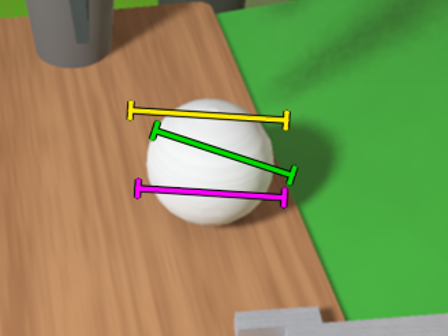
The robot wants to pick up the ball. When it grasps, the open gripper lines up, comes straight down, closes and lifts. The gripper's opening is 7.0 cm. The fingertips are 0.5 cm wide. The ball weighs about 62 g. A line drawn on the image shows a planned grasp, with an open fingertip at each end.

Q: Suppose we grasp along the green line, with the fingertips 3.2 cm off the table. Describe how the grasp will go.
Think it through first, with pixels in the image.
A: Open fingertips: [155, 130] and [292, 175]
Way in: clear.
The fingers overlap it by 2.6 cm from their tips.
Width at the pads: 5.6 cm
Once gripped, the pads press on it about 15° from head-on.
Weight: about 62 g
Center of mass: [210, 162], 0.6 cm horizontally from the middle of where it's gripped
The pads can hold that.
Answer: It's held firmly, and lifts cleanly.
